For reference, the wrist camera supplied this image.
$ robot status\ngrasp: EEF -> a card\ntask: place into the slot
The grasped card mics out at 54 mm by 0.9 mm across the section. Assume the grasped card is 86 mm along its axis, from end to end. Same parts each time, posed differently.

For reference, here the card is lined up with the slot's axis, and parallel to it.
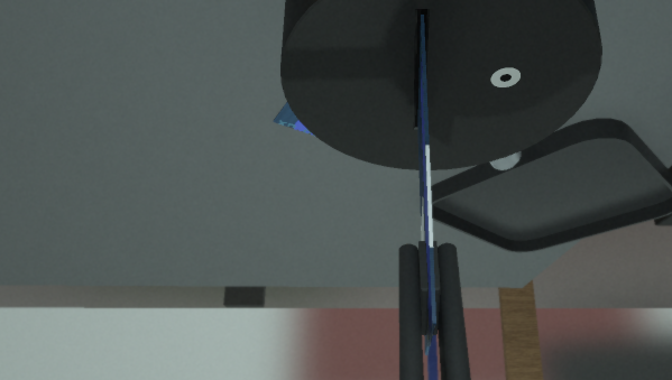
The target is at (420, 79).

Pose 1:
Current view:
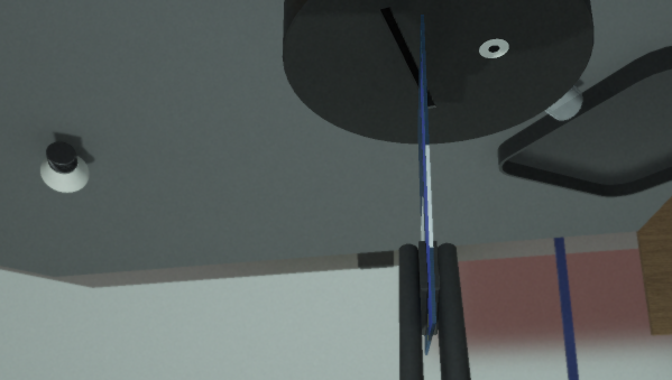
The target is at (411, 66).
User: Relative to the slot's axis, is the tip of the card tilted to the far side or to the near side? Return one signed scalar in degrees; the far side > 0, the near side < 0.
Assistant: +5
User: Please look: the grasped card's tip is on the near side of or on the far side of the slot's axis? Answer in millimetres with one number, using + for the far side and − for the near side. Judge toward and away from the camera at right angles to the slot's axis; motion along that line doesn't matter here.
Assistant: -5.4
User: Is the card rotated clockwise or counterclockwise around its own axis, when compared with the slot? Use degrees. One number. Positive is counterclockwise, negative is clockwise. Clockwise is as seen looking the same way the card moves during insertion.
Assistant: -17
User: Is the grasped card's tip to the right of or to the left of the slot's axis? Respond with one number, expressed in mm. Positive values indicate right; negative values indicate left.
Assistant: +2.7
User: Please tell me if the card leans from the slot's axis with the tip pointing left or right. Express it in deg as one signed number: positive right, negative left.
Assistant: 0
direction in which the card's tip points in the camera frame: [-0.02, -0.95, 0.31]

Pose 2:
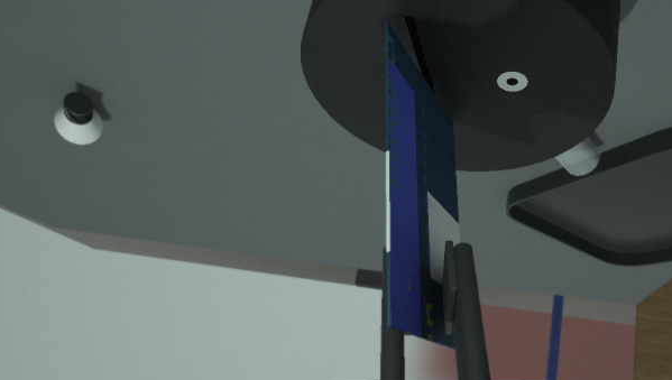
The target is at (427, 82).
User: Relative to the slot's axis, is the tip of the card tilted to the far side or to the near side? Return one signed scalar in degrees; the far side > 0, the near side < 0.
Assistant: +3
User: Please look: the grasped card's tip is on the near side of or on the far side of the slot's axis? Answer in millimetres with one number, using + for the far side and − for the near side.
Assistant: -4.0
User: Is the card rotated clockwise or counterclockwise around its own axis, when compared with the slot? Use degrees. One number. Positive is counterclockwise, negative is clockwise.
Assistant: +11
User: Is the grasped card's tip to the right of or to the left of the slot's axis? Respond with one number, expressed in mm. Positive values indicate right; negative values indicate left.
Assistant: -1.4
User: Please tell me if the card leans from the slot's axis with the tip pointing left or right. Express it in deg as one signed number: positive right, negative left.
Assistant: -11
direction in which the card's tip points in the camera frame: [-0.02, -0.95, 0.31]

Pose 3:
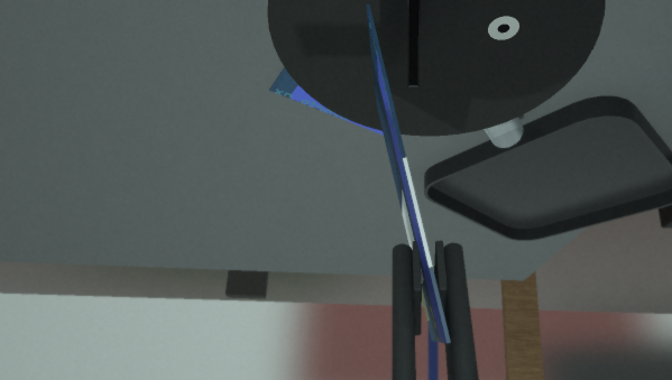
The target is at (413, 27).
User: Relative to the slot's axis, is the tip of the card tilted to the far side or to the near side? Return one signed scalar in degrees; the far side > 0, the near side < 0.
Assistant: -9
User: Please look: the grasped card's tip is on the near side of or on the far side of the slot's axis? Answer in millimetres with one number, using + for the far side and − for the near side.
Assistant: +0.7
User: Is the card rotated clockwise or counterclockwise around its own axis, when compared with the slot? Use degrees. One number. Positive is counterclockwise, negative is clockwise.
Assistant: 0
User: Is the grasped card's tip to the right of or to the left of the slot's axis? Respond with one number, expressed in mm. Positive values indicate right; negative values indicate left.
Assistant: -12.2
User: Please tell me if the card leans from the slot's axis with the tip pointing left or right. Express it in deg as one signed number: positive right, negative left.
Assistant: -14
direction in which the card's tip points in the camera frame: [-0.22, -0.96, 0.14]
